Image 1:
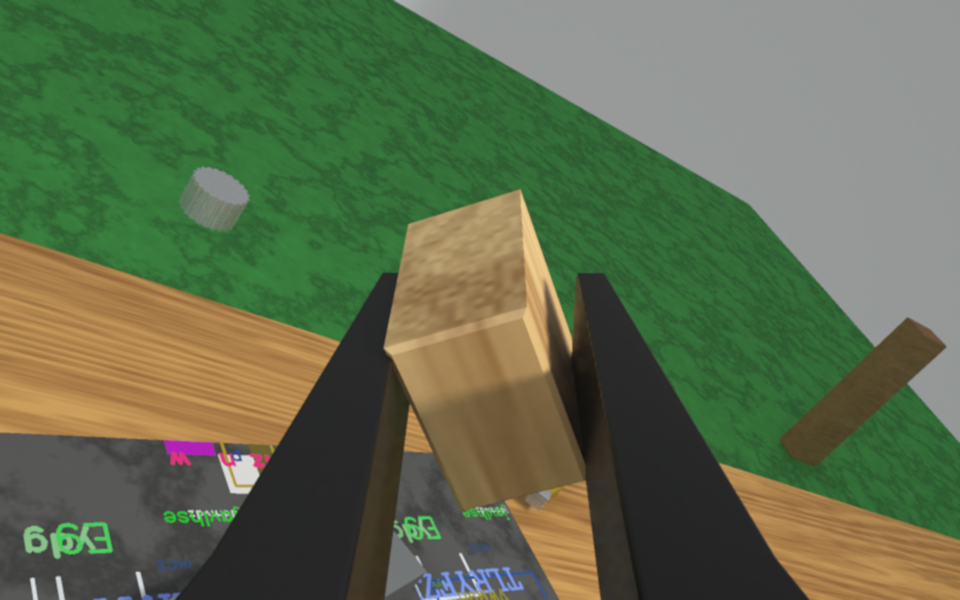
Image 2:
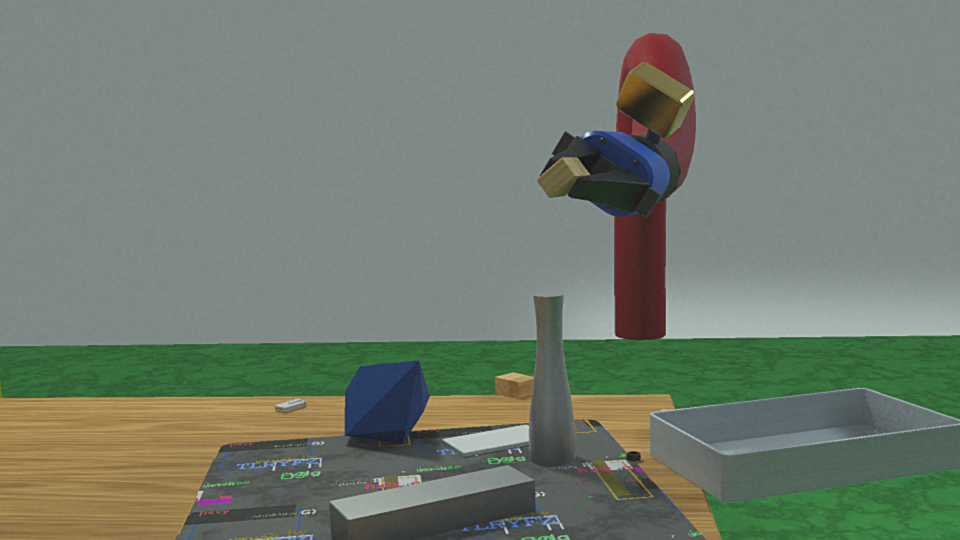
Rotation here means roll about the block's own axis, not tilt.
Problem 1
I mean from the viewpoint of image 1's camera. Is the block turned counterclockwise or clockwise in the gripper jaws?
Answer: Counterclockwise
